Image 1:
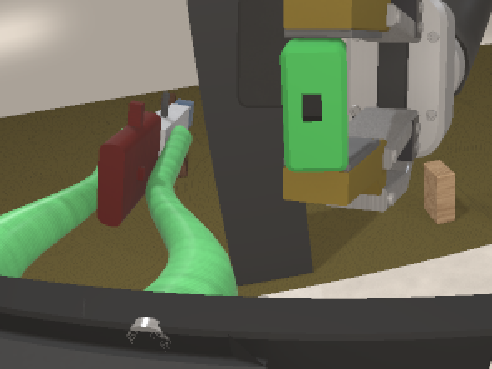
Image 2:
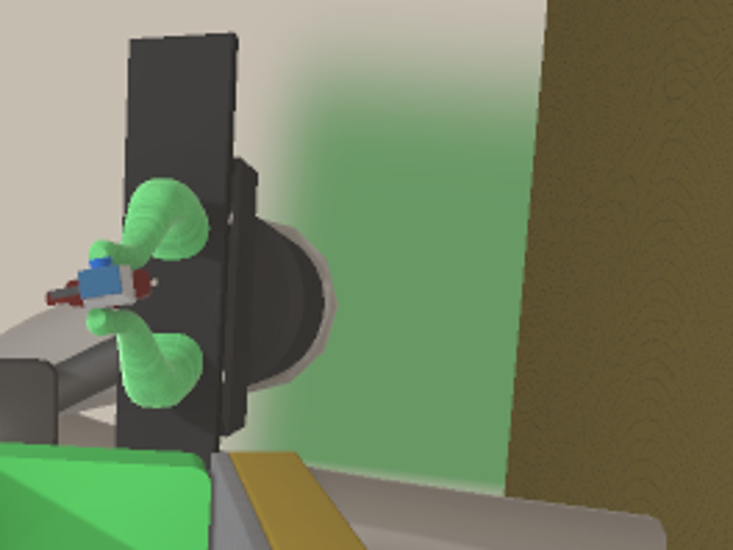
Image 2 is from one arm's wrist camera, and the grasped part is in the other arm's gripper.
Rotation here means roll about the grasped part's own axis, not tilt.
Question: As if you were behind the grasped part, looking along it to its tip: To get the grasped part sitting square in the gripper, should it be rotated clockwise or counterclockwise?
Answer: Counterclockwise

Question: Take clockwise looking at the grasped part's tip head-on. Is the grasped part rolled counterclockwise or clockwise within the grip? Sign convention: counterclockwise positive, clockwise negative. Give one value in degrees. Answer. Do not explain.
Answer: +10
